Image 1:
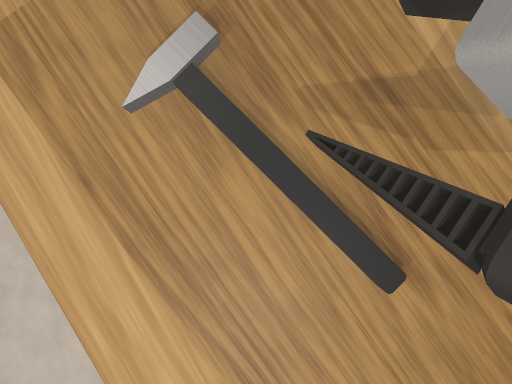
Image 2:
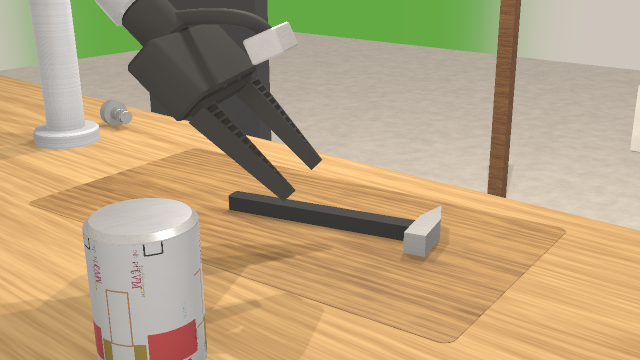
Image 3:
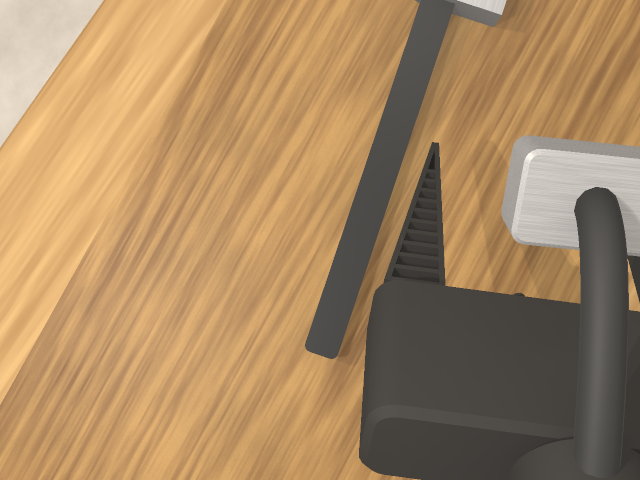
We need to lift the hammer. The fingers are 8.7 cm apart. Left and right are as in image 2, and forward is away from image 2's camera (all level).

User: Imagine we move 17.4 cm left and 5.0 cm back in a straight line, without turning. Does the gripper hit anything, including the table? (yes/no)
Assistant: no
